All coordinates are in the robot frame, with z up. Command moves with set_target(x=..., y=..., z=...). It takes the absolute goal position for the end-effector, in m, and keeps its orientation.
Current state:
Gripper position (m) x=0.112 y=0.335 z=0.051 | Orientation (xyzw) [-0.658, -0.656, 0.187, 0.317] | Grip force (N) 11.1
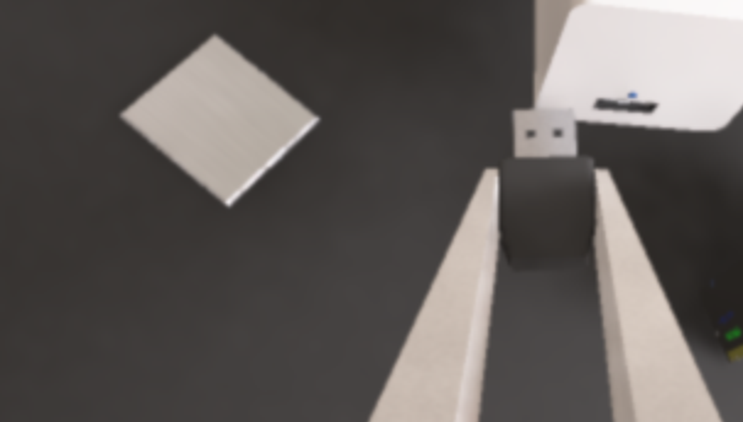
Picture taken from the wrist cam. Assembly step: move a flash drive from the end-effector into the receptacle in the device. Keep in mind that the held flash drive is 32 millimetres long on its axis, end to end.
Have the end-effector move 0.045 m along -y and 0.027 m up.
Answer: set_target(x=0.112, y=0.290, z=0.078)
